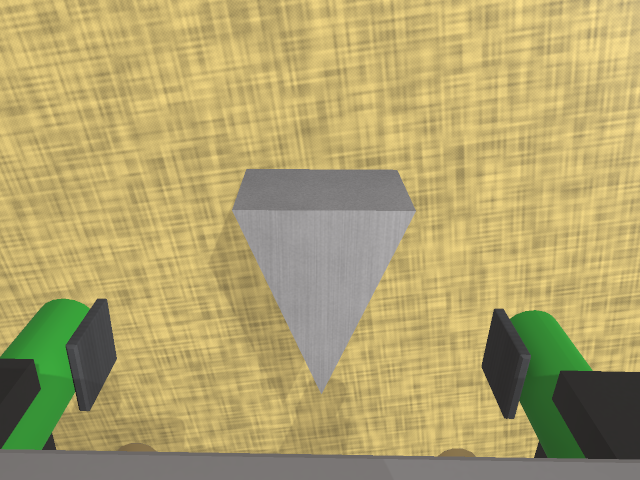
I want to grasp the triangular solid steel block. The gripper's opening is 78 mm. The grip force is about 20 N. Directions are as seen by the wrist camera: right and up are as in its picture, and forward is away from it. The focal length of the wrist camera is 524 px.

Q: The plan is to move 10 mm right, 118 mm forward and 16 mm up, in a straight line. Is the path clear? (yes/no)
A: no

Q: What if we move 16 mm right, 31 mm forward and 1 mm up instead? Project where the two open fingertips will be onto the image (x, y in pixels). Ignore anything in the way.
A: (219, 306) and (509, 314)

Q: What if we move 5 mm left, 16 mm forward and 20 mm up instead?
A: (118, 234) and (444, 244)

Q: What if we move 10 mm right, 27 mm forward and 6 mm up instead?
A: (192, 289) and (490, 296)
